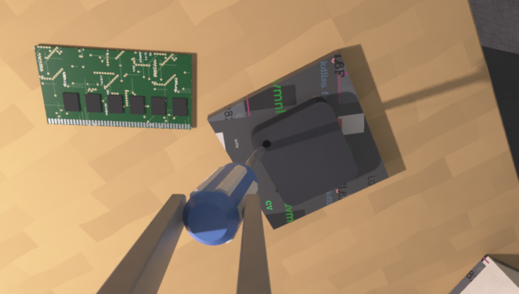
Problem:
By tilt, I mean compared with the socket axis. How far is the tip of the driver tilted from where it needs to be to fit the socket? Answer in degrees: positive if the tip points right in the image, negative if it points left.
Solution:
+10.5°

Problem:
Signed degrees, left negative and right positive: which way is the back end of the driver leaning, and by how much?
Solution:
-10.5°

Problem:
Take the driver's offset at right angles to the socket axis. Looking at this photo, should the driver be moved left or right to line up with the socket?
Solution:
It should be moved right.

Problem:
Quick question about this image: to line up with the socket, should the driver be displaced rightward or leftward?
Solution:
It should be displaced rightward.

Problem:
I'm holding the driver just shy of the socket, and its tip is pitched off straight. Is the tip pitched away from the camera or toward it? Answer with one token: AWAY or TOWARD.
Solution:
AWAY

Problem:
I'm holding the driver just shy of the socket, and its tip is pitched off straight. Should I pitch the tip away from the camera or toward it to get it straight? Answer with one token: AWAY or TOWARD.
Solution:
TOWARD

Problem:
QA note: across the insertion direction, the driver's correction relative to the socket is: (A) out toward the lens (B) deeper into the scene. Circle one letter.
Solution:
A

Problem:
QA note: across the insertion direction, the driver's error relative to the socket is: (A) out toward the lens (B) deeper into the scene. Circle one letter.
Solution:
B
